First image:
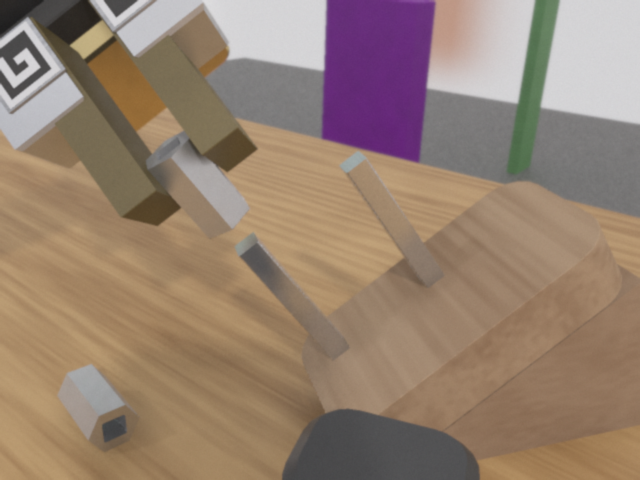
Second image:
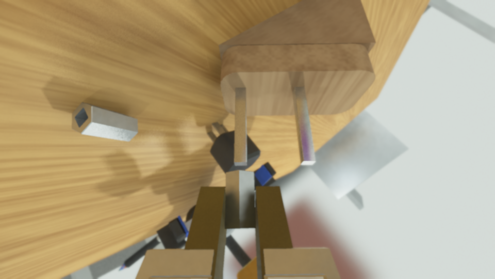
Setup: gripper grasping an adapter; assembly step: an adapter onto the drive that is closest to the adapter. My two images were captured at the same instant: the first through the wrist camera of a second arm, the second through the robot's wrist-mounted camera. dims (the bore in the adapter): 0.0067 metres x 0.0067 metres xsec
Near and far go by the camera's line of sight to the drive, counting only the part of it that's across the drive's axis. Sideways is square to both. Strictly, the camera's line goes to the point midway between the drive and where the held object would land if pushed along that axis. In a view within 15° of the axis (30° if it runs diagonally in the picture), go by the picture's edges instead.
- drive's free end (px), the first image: (246, 243)
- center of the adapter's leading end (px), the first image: (227, 218)
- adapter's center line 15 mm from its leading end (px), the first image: (191, 176)
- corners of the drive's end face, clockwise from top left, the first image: (234, 246), (253, 231), (258, 241), (238, 256)
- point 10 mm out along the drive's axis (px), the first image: (222, 216)
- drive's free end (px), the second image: (240, 163)
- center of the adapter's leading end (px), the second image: (240, 173)
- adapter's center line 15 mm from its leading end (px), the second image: (240, 206)
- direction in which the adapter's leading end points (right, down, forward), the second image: [-0.03, -0.92, 0.40]
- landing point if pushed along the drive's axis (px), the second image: (240, 160)
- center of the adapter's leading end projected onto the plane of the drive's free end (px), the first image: (242, 235)
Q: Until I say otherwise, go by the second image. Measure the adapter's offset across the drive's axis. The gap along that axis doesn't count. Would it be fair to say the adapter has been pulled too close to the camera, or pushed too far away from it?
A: pulled
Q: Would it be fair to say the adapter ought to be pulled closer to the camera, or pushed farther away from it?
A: pushed
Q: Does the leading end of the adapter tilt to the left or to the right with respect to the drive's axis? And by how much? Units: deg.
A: left, 1°
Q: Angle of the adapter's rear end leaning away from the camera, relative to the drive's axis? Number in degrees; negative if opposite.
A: 0
